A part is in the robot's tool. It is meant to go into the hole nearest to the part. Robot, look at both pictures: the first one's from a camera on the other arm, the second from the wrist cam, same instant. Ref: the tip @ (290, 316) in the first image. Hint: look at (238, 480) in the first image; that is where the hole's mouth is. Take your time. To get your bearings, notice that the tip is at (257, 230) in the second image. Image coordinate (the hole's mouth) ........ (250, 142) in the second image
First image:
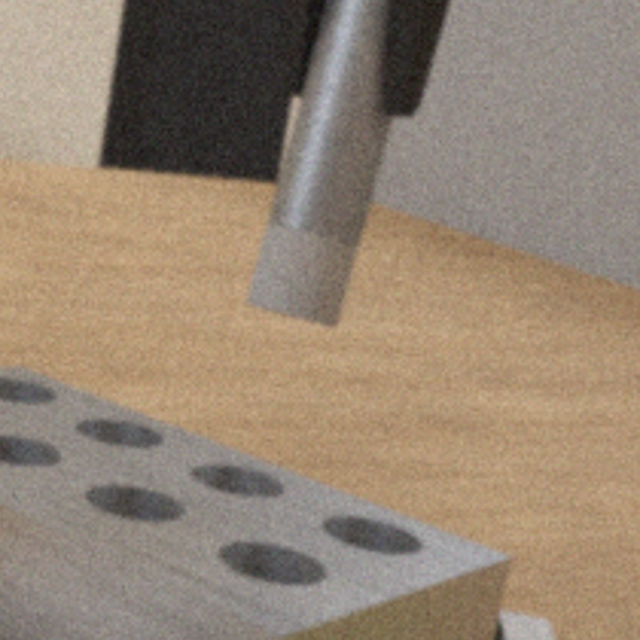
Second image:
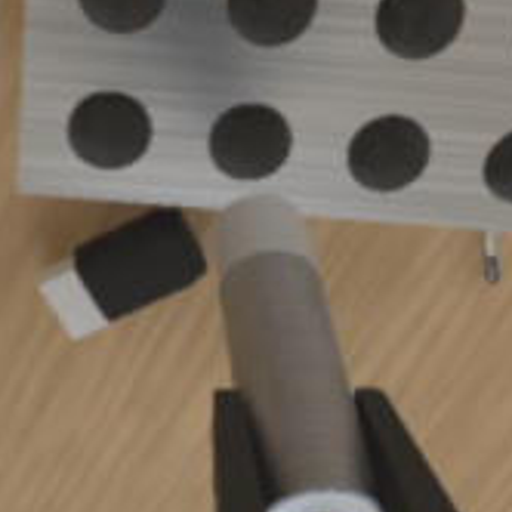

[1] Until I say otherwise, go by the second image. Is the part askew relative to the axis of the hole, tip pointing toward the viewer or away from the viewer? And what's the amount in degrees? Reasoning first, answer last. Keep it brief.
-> Tip at (257, 230)
50 mm back along its center line: (301, 440)
If it were straight, that would be at (300, 387)
The difference has a component of 57.4 px away from the viewer
At about 5.34 px/mm, that's 57.4 / 5.34 = 10.7 mm
Its back end leans asin(10.7 / 50) = 12° that way, so its tip points toward the viewer
Final answer: 12° toward
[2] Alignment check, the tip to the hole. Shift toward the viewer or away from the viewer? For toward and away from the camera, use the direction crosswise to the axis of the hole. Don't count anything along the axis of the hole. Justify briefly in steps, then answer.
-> The second image: tip at (257, 230), hole at (250, 142)
The first image: tip at (290, 316), hole at (238, 480)
Let g be the gap along the axis, d the offset away from the second image's camera, and s the offset to the right in the second image
s ≈ -3.8 mm
In the second image it looks 16.5 mm out along the axis: 0.4 g + 0.92 d + 0.02 s = 16.5
In the first image it looks 33.1 mm out along the axis: 0.96 g + 0.29 d + 0.06 s = 33.1
Solving: g = 33.7 mm, d = 3.4 mm
Final answer: Toward
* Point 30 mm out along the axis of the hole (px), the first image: (264, 334)
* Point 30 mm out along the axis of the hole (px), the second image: (268, 200)
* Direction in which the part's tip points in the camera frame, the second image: [-0.04, -0.62, 0.78]
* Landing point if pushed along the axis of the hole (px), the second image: (237, 161)
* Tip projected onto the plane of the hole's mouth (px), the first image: (260, 480)
